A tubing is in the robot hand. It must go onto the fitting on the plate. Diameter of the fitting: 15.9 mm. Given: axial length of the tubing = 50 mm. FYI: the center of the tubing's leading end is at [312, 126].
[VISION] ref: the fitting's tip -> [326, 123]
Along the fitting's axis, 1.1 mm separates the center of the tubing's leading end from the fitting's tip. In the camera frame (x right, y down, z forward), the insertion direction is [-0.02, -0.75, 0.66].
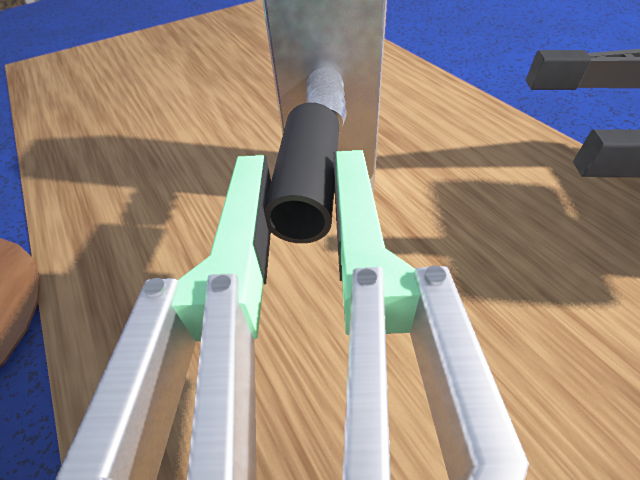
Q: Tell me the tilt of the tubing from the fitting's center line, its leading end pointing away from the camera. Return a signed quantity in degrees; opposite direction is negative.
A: 1
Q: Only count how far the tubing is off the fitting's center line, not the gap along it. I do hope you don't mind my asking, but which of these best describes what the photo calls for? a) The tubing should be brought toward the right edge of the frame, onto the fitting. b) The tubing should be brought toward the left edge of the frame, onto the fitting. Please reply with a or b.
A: a
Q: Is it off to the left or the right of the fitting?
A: left
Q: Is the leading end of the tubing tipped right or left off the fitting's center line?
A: right
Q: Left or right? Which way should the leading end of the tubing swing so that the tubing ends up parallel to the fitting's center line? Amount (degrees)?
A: left, 5 degrees
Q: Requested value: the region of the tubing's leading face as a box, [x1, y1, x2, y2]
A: [286, 102, 339, 148]
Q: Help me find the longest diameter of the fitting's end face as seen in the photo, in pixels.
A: 33 px
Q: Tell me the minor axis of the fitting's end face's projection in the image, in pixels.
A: 28 px
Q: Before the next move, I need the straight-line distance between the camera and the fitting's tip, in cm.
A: 15.5 cm
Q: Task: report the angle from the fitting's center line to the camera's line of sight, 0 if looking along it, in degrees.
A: 33 degrees
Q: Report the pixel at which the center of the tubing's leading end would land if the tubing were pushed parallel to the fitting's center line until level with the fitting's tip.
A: [312, 125]
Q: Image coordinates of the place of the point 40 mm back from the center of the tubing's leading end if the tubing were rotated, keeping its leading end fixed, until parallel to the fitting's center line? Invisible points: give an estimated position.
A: [313, 199]
